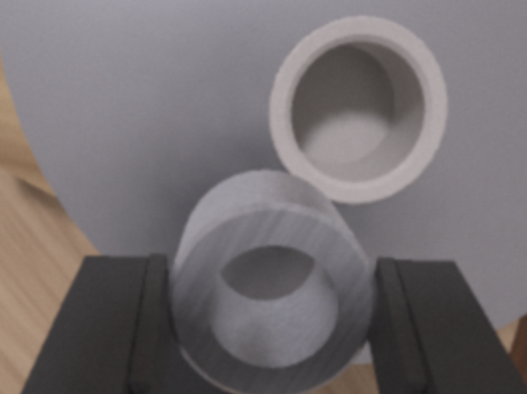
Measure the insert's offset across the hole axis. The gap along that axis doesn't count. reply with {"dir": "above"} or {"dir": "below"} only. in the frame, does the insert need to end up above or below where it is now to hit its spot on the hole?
{"dir": "above"}
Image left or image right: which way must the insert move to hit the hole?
Image right
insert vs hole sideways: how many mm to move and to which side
17.9 mm, right
